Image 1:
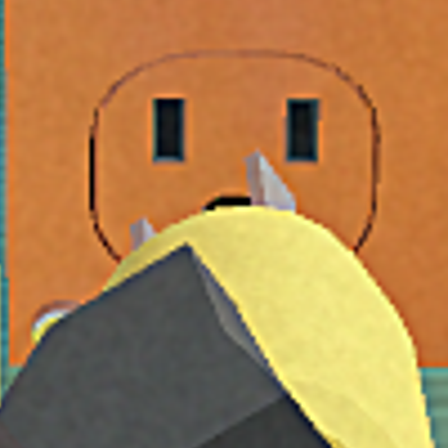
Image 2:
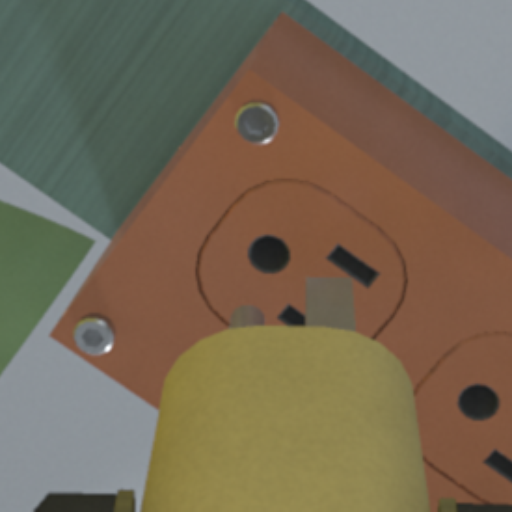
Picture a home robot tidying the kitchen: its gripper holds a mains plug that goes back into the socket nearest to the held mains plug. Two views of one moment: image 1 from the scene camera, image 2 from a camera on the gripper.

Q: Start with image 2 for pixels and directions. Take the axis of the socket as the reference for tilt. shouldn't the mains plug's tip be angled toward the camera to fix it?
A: no

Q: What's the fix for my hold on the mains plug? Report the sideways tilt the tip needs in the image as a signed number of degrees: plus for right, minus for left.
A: 8°

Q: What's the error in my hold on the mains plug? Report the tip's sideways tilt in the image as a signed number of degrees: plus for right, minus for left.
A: -8°

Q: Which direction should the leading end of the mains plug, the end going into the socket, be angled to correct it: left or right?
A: right

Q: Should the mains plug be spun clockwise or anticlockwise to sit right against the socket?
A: clockwise

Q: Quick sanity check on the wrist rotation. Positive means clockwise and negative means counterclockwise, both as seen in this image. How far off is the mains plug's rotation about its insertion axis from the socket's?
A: -33°
